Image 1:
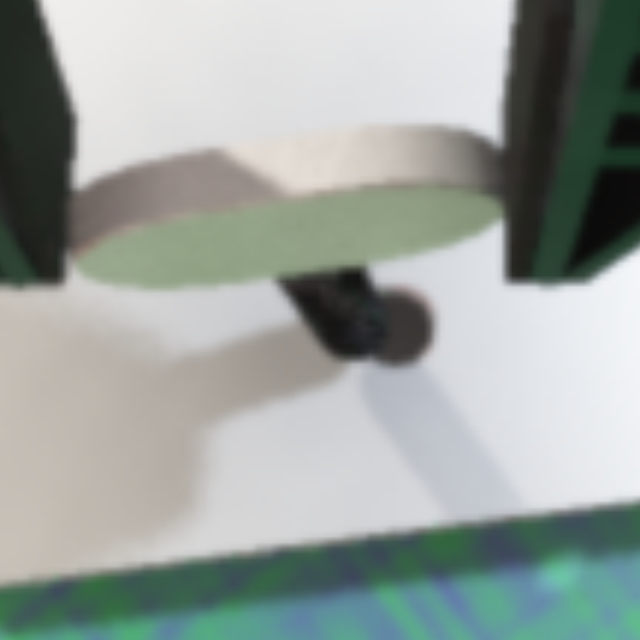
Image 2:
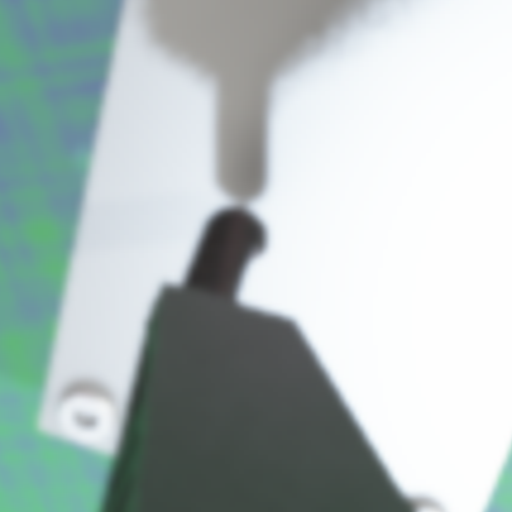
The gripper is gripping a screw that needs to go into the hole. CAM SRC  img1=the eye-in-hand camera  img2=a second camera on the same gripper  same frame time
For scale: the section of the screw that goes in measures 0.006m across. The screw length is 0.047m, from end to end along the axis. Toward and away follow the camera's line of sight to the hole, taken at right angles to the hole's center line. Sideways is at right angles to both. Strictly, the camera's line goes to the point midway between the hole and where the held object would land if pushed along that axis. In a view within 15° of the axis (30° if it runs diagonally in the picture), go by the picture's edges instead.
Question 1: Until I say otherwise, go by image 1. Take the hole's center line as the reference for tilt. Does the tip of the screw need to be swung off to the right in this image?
No.
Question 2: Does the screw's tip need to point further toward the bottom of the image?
No
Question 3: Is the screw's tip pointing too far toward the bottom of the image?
Yes
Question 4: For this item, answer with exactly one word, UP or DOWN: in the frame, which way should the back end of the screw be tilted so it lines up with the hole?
DOWN
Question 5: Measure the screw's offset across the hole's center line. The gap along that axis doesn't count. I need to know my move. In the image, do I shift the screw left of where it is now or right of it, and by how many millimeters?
Right of it, 3.3 mm
